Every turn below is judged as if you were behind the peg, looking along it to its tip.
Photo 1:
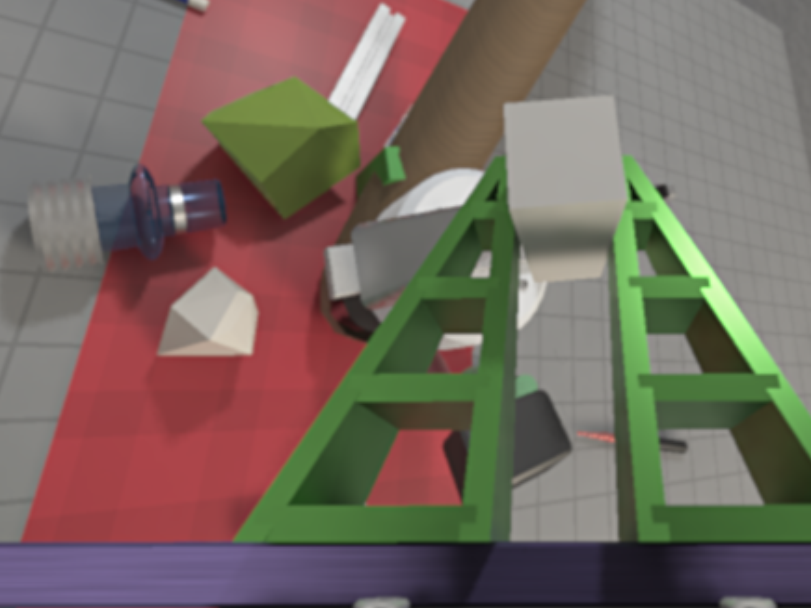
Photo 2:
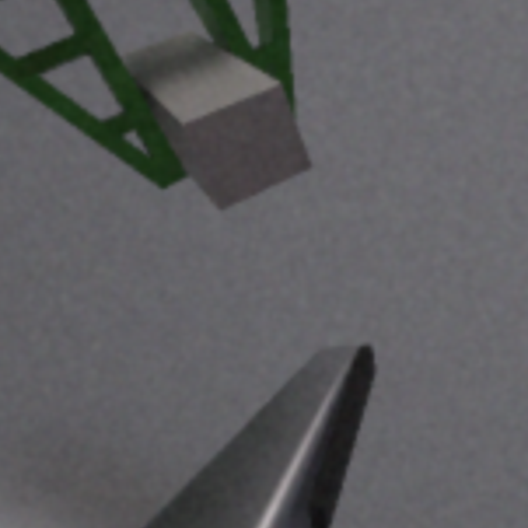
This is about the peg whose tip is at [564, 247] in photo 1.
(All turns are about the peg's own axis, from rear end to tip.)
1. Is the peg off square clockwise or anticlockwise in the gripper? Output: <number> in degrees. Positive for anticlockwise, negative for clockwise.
+4.9
